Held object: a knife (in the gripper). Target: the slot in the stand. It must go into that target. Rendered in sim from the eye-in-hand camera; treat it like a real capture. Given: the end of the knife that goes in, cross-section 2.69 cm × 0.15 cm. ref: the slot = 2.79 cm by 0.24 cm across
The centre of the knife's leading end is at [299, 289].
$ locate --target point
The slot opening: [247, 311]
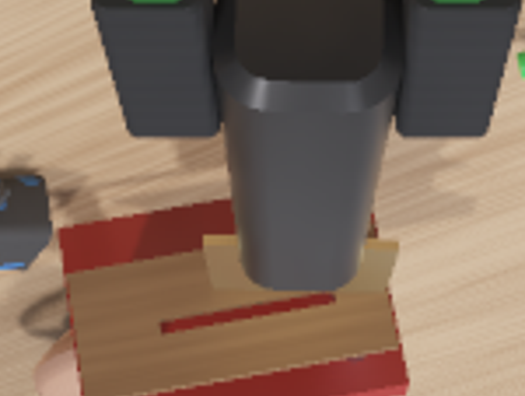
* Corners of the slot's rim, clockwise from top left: [158, 319], [333, 288], [336, 302], [160, 334]
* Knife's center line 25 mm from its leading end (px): [300, 252]
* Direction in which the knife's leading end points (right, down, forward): [-0.02, 0.23, 0.97]
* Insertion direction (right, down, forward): [-0.01, 0.29, 0.96]
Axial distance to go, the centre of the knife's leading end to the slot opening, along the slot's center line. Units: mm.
Unclear when looking along the axis: roughly 0 to 20 mm. A look from the side would settle it.
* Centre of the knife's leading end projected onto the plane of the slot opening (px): [299, 289]
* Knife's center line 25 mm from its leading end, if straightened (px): [298, 241]
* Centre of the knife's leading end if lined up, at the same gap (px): [247, 310]
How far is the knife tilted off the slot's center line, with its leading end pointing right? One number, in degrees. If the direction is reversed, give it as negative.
-0.3
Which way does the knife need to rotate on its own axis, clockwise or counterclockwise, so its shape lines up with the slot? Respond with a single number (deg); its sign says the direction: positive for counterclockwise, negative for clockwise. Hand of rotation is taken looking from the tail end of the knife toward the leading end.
11.9
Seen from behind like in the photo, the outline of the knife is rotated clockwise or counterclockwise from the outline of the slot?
clockwise
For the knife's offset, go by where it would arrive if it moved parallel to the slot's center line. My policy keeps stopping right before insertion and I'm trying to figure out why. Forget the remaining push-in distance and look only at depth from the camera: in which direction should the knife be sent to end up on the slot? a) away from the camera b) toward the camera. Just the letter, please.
b
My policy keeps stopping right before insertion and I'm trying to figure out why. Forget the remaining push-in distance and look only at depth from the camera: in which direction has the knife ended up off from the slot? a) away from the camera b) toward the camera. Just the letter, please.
a
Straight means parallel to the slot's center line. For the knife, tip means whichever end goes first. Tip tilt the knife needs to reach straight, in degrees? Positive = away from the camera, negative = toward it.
-3.7°
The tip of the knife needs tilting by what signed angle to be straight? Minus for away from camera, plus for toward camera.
+3.7°
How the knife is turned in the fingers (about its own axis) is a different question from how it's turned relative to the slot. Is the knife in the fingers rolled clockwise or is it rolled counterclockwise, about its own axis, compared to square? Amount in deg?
1.2° clockwise
